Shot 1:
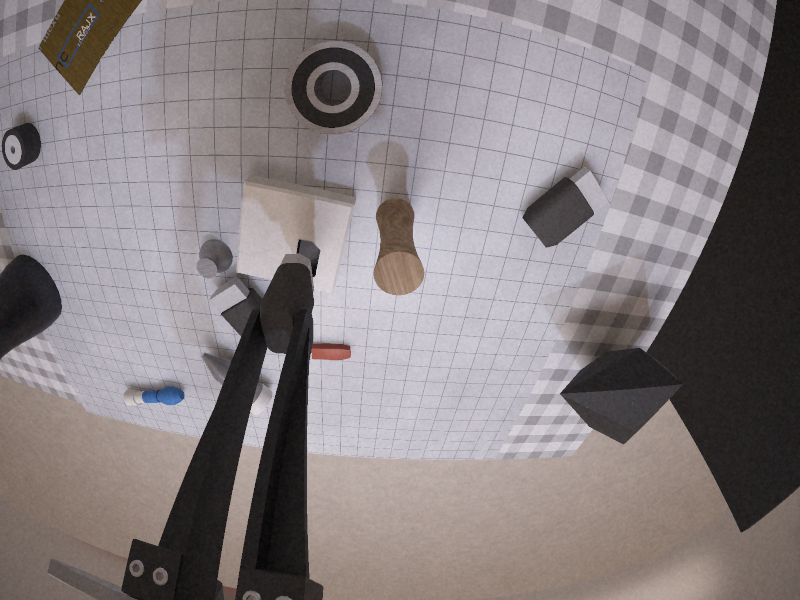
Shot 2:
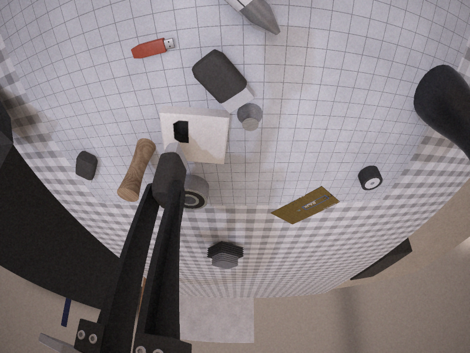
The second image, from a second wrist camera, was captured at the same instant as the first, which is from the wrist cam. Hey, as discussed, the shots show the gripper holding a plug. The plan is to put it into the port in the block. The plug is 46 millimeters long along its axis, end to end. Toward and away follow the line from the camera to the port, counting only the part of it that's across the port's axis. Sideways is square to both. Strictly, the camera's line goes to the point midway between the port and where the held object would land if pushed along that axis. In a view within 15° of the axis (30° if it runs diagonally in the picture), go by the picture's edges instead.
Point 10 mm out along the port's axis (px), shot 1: (303, 270)
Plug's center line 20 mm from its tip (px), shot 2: (171, 172)
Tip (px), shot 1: (300, 274)
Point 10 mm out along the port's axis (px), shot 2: (178, 139)
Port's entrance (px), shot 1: (306, 261)
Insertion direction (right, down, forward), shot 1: [-0.04, -0.56, 0.82]
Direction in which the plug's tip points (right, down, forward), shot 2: [0.00, -0.78, 0.63]

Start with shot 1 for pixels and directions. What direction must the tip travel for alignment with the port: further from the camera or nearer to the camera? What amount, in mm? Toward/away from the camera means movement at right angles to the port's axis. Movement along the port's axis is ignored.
4.3 mm further

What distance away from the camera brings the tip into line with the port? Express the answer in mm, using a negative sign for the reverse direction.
4.3
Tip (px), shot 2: (176, 153)
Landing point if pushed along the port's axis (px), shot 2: (181, 135)
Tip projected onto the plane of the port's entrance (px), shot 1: (307, 254)

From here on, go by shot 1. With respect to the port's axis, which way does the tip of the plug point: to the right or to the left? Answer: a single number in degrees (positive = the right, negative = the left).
0.9
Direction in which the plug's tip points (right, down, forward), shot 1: [-0.03, -0.55, 0.83]

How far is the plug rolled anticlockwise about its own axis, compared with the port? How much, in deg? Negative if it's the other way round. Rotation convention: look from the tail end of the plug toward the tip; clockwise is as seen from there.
15.7
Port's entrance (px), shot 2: (181, 132)
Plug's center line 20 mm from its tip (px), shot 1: (292, 297)
